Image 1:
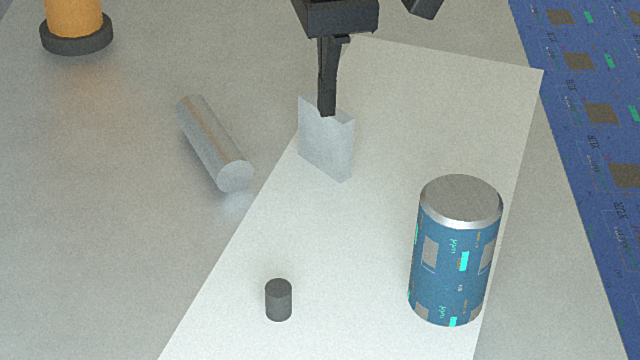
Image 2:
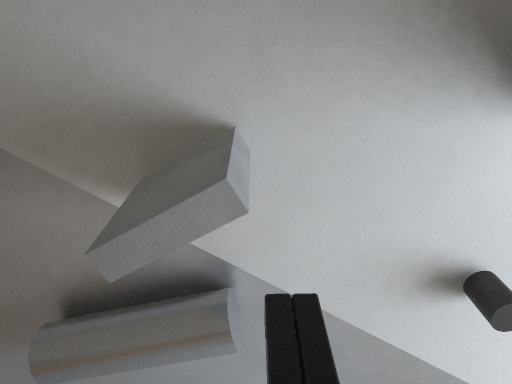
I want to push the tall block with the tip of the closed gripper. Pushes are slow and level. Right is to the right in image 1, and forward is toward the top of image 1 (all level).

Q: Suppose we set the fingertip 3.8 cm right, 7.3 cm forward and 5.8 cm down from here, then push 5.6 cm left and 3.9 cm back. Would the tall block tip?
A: Yes

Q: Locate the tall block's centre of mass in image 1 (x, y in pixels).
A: (324, 137)
